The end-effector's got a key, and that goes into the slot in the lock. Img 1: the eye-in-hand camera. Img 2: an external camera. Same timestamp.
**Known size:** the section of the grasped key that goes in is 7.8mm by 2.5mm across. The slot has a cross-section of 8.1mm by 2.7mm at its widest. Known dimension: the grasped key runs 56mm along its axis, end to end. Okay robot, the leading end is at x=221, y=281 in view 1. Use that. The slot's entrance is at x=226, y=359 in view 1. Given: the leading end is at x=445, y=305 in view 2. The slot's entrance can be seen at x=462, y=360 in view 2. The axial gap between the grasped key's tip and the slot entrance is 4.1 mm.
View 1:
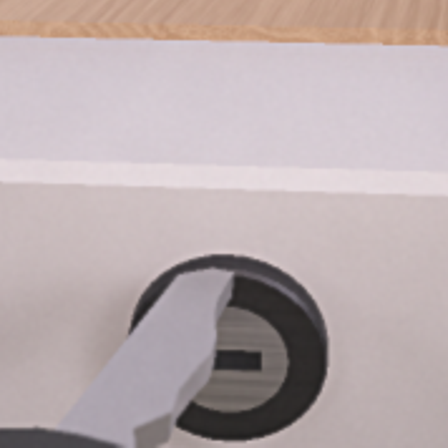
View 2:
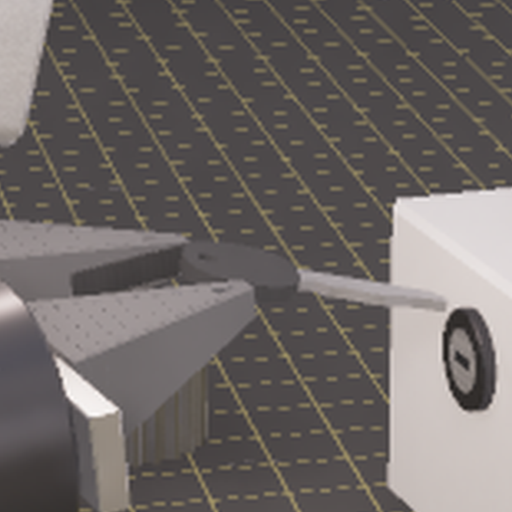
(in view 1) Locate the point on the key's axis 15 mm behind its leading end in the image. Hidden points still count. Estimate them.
x=173, y=351
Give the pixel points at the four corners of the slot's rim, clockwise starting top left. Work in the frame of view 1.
x=190, y=347, x=262, y=350, x=262, y=371, x=191, y=368
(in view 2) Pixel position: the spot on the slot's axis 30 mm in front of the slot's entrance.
x=329, y=377
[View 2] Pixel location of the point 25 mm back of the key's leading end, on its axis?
x=330, y=286
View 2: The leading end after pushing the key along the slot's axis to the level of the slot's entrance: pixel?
x=463, y=303
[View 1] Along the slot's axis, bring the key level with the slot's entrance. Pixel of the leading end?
x=225, y=257
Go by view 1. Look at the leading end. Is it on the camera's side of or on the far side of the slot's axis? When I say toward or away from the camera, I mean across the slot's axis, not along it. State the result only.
camera's side
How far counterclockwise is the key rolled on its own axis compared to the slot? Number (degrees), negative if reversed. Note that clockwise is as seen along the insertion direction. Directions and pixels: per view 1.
-3
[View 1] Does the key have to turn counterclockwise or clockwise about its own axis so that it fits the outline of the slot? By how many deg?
3° counterclockwise
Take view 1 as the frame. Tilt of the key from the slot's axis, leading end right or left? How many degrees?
14° right
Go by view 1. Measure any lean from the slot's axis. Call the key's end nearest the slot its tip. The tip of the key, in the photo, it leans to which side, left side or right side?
right
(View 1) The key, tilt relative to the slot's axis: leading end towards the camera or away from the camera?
away
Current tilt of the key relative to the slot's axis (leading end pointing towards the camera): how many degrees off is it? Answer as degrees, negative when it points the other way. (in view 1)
-11
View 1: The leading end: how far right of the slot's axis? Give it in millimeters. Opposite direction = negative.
-1.5
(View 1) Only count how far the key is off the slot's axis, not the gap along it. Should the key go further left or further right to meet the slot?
right
